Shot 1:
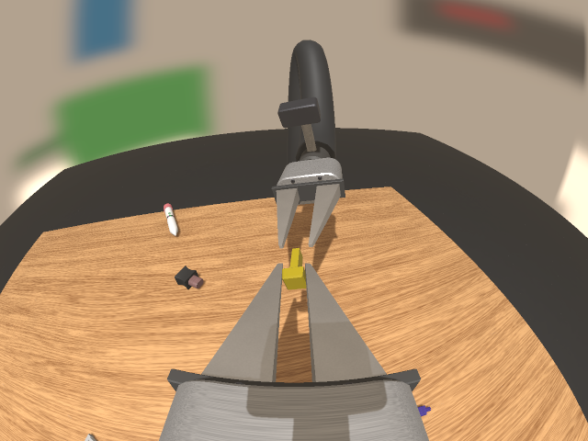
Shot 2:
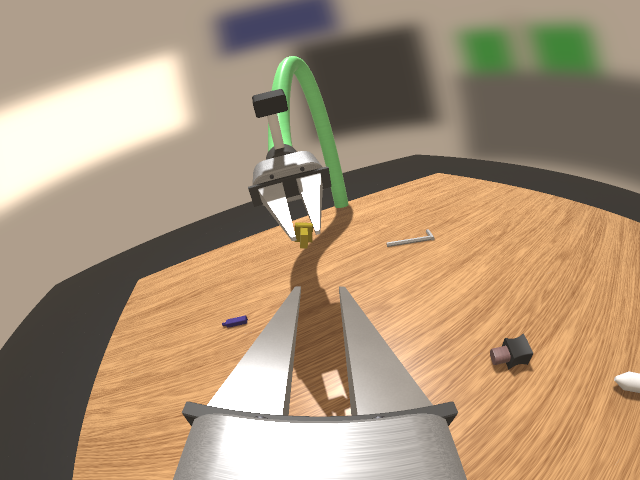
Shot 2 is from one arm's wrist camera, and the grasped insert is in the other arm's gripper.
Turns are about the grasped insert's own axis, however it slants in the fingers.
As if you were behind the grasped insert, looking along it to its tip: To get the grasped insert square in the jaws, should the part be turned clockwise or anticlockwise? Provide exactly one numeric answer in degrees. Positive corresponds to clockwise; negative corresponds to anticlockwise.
16

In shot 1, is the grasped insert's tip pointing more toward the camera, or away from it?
Away

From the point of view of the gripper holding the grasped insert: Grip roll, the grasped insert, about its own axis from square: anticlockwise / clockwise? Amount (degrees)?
Anticlockwise, 16°
